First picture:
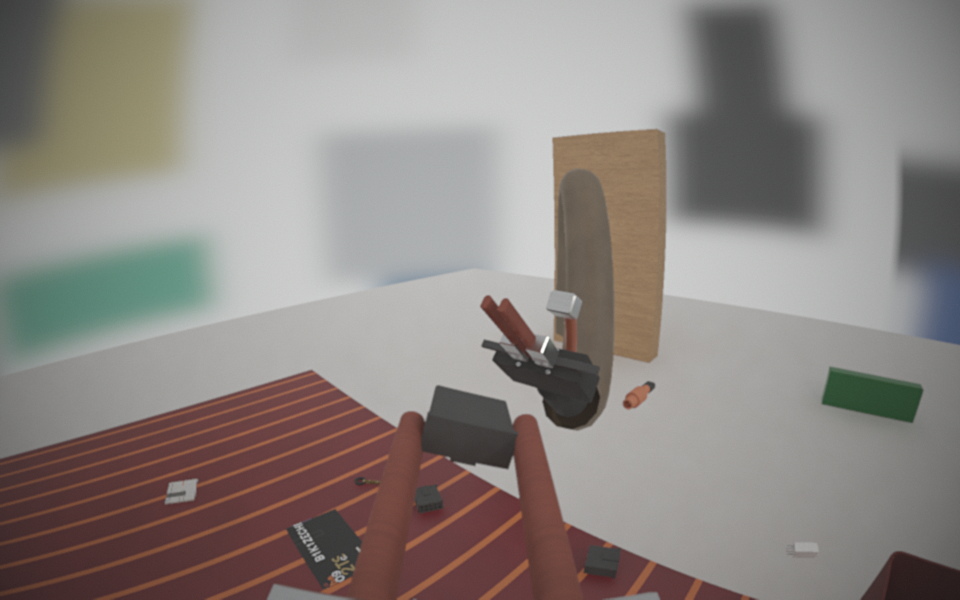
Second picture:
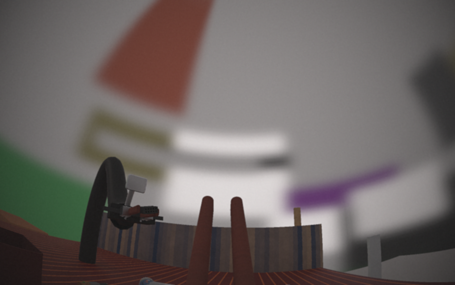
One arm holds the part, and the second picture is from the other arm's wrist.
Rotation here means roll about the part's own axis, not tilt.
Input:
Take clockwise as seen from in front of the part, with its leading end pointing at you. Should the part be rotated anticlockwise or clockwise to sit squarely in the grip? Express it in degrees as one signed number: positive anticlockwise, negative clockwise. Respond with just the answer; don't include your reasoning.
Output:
-13.1
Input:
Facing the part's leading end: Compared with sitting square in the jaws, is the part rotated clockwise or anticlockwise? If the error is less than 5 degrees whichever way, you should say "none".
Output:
anticlockwise
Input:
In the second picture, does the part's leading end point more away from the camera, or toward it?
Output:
toward
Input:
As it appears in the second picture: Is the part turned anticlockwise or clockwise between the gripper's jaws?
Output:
anticlockwise
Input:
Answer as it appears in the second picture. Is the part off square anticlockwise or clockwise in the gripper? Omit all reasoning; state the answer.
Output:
anticlockwise
